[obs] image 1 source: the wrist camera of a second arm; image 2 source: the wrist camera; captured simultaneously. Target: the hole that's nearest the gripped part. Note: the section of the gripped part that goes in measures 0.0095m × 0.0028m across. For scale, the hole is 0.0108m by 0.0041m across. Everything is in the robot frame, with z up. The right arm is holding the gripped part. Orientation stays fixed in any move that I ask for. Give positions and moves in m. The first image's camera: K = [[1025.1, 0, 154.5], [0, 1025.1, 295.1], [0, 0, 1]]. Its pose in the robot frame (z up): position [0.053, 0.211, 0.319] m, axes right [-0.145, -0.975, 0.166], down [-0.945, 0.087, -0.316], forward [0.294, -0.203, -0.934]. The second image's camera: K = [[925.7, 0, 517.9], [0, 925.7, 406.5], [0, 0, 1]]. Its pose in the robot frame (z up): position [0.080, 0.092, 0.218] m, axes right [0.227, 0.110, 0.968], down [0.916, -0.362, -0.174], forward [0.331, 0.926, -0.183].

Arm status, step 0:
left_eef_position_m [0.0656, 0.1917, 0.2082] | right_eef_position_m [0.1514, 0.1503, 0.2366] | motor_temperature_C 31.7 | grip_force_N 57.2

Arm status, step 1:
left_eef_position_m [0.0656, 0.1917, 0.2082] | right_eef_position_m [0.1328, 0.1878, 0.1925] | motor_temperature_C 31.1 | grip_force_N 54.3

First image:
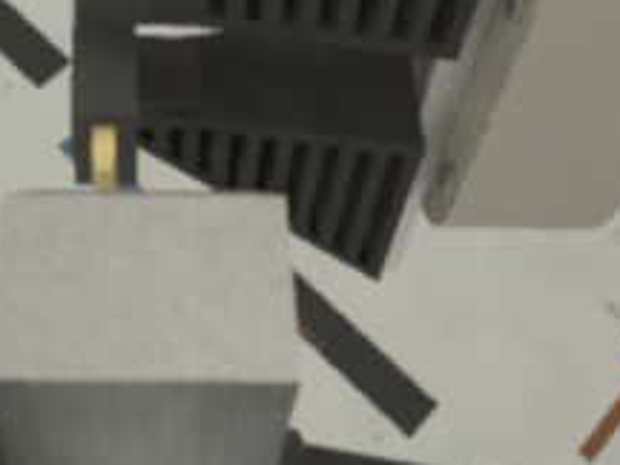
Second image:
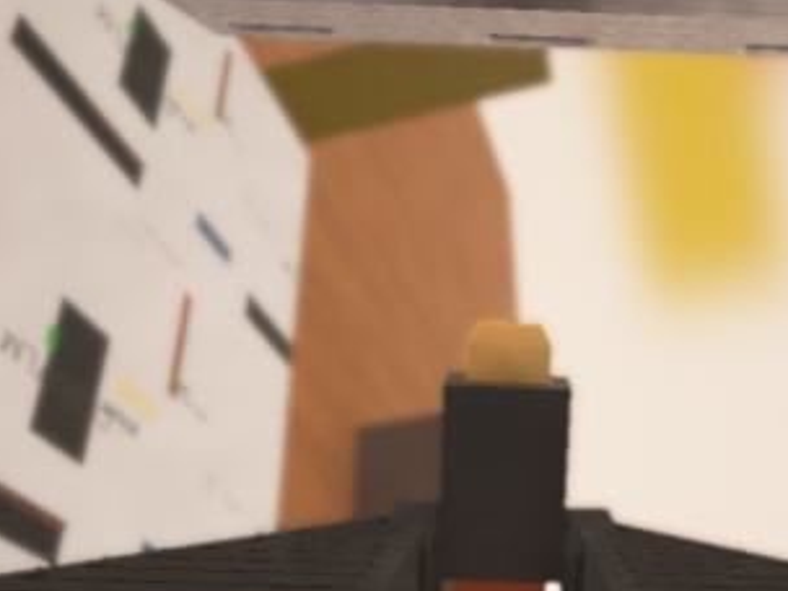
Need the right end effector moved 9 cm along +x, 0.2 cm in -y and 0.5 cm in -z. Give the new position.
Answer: [0.2228, 0.1858, 0.1875]
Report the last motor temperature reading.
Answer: 31.1 C
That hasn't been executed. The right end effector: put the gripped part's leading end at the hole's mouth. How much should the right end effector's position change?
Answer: [-0.0277, 0.0055, 0.0091]
